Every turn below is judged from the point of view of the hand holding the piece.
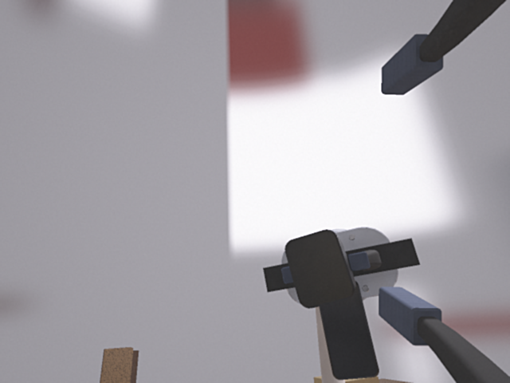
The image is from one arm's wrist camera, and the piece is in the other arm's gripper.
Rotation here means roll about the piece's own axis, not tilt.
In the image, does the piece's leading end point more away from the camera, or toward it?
toward

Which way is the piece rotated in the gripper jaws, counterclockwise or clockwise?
clockwise

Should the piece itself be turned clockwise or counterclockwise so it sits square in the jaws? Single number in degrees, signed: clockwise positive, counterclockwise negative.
-4
